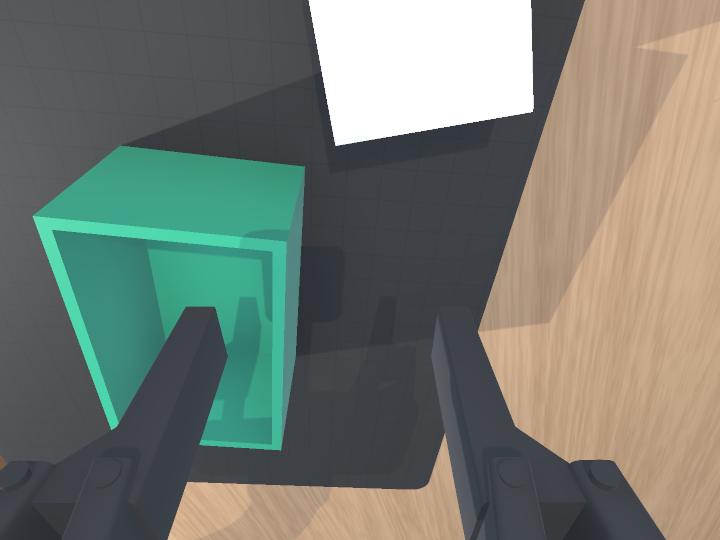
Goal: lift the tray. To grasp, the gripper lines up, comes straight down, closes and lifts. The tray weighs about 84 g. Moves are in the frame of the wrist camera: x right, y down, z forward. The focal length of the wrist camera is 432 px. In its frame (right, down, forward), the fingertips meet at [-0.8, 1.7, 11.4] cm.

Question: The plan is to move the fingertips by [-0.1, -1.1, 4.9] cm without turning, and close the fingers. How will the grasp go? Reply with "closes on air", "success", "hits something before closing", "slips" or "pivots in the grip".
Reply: success

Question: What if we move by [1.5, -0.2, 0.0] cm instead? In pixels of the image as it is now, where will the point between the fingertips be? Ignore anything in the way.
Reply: [385, 325]

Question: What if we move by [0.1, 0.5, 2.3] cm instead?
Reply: [336, 338]

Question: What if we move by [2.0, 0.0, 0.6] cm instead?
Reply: [401, 330]

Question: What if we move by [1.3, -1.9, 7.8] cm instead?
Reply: [369, 265]
